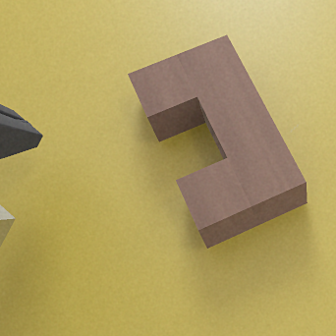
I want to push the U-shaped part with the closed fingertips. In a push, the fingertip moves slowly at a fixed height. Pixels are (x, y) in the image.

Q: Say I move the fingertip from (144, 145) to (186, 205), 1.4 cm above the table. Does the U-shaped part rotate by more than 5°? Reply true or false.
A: true
